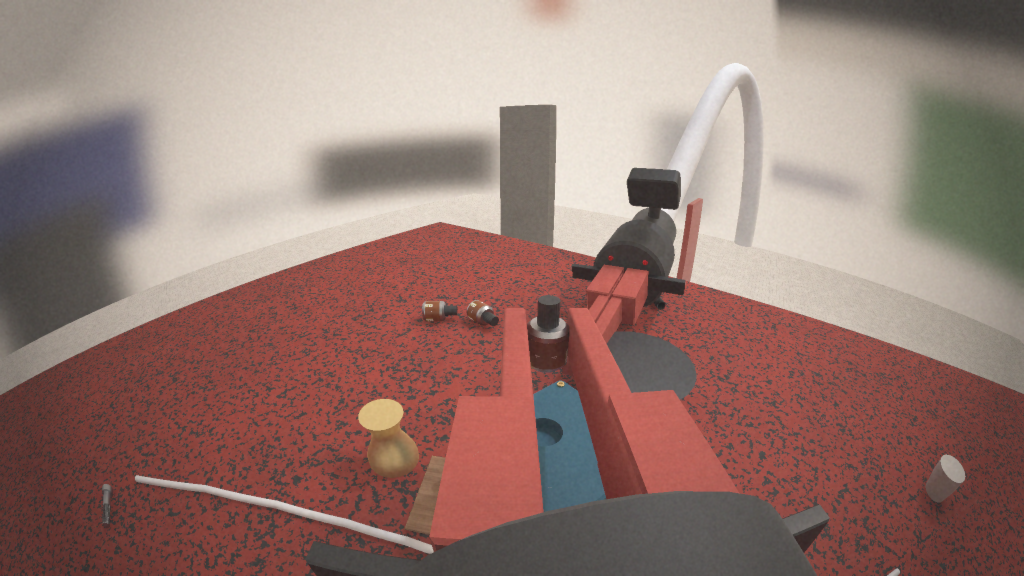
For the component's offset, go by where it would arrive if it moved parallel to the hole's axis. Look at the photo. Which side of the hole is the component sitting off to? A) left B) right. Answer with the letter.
A

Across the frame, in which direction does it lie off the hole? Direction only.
left

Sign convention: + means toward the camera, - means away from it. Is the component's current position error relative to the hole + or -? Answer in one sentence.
The error is -.

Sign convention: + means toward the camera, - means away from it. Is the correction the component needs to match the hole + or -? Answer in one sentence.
The correction is +.

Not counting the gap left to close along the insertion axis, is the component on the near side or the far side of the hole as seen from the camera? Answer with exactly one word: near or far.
far
